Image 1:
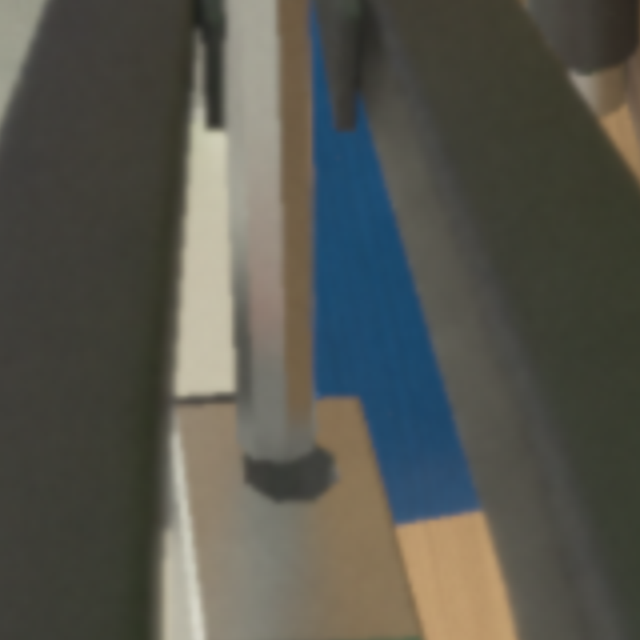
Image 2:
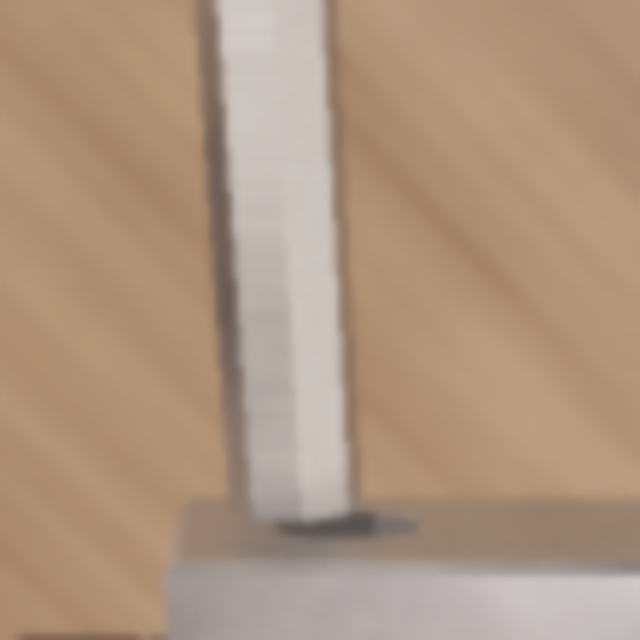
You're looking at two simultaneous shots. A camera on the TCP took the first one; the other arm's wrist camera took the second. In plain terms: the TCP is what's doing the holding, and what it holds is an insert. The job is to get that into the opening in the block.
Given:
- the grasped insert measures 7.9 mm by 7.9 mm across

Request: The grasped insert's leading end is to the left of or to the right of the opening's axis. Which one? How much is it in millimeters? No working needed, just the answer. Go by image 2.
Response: 3.4 mm left
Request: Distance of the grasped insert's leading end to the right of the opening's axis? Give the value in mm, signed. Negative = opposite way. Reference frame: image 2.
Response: -3.4
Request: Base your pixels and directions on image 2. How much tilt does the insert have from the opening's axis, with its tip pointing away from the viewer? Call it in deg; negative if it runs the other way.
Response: 2
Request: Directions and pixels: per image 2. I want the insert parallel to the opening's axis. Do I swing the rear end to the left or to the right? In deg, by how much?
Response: 3° right
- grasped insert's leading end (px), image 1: (276, 436)
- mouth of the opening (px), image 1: (289, 468)
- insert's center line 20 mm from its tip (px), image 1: (272, 269)
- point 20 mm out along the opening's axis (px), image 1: (293, 306)
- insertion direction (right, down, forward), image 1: [0.03, 0.91, 0.42]
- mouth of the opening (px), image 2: (348, 523)
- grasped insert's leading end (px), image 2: (295, 506)
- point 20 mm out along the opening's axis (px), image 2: (350, 204)
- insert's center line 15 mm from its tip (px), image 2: (281, 268)
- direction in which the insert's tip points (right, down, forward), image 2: [0.06, 0.94, 0.33]
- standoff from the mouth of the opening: 1.3 mm
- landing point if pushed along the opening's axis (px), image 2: (295, 526)
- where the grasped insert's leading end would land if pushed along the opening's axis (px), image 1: (276, 446)
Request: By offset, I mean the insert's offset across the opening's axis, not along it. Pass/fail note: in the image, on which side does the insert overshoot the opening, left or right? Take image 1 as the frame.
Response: Left
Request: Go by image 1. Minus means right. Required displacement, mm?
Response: -1.4 mm
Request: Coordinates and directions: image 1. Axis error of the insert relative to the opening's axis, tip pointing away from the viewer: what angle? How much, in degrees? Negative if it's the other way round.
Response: -3
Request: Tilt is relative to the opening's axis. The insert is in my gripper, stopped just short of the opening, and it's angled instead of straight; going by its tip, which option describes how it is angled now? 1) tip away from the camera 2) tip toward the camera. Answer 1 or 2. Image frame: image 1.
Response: 2
